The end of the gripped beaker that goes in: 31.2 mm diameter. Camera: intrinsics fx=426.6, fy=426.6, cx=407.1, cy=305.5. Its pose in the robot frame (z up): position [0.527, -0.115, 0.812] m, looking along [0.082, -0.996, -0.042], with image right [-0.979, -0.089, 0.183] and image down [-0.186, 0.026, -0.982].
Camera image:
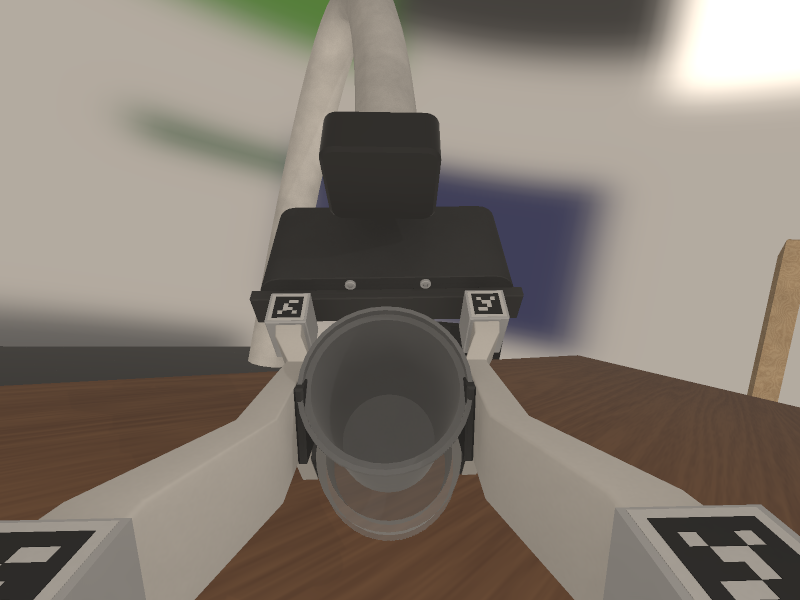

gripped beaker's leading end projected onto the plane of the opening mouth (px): [388, 439]
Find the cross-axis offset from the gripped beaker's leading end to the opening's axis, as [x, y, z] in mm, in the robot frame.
[-0.8, 1.7, -2.7]
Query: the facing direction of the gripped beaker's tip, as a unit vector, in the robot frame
[0.00, -0.85, -0.53]
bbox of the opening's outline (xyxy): [325, 390, 451, 520]
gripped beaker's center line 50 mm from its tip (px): [385, 387]
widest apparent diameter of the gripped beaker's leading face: 100 px
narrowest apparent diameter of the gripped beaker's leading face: 97 px
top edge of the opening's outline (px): [390, 389]
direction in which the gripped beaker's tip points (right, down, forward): [-0.02, 0.50, 0.87]
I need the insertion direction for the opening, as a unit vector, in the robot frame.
[0.00, -0.85, -0.53]
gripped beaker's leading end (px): [388, 439]
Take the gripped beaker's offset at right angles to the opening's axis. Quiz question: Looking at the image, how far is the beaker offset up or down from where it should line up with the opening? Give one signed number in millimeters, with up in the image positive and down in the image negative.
+3.3 mm
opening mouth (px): [389, 450]
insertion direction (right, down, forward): [-0.02, 0.50, 0.87]
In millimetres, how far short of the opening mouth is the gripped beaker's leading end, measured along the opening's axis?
Unclear from nearly end-on: probably 0 to 8 mm. A look from the side would help.
